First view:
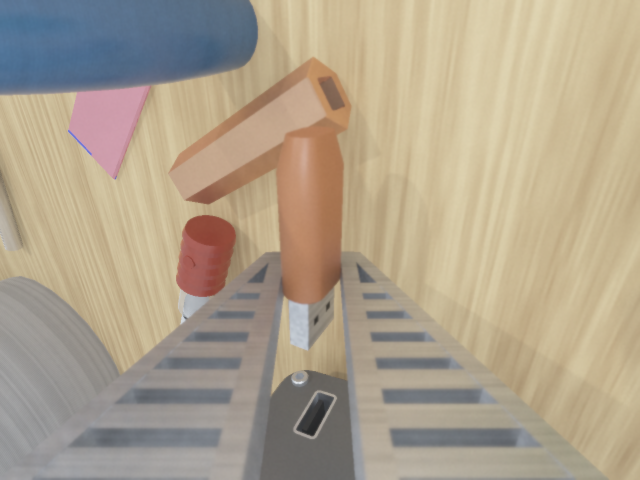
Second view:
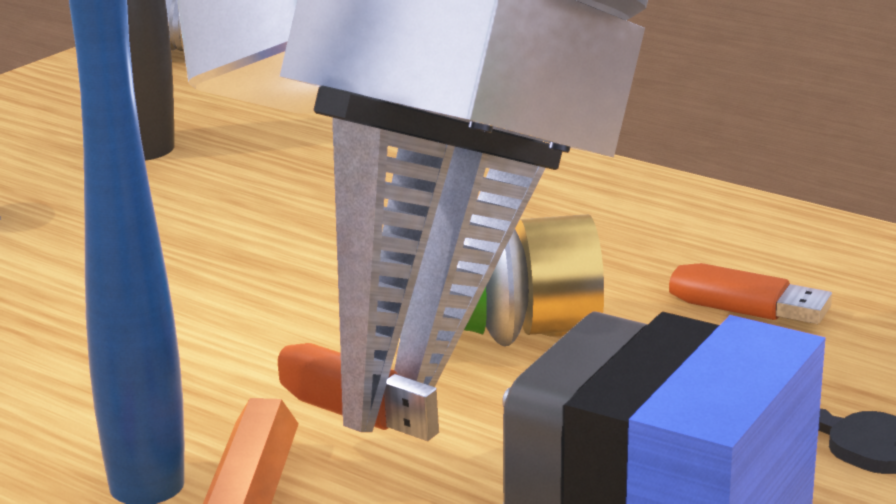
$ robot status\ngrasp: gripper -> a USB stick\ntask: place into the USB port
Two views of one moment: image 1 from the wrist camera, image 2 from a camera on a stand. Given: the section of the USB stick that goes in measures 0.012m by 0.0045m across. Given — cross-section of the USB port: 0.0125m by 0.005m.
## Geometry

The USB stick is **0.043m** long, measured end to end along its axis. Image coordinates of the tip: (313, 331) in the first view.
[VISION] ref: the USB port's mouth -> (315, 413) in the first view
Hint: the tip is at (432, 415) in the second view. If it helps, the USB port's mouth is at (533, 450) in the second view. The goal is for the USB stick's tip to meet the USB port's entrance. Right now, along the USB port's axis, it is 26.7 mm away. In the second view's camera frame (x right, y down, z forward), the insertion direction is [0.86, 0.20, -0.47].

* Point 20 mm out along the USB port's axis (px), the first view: (307, 351)
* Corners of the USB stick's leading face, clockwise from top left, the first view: (317, 312), (334, 318), (308, 351), (289, 344)
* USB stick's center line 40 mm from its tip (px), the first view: (311, 148)
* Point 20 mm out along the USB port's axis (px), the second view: (453, 427)
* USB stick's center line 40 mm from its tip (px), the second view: (295, 368)
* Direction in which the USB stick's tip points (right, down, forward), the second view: [0.81, 0.22, -0.55]
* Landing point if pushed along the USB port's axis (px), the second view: (538, 445)
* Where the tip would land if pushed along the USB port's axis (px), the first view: (323, 416)
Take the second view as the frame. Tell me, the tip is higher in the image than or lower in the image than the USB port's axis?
Higher
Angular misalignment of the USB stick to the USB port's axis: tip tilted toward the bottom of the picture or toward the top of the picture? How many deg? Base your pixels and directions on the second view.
Down, 2 deg
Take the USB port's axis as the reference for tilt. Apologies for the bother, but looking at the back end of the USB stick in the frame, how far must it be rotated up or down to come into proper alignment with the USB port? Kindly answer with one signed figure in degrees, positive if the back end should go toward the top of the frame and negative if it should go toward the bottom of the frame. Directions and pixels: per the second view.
-2°
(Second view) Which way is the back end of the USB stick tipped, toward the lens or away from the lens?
Away from the lens
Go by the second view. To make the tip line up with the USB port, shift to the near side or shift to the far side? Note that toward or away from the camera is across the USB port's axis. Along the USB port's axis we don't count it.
Near side
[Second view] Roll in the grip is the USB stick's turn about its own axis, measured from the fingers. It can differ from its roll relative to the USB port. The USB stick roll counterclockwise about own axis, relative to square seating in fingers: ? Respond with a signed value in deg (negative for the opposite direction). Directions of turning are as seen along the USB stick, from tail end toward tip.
-28
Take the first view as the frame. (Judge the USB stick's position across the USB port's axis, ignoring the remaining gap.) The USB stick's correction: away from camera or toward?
Away from the camera.
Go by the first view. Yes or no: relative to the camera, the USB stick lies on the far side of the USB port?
No
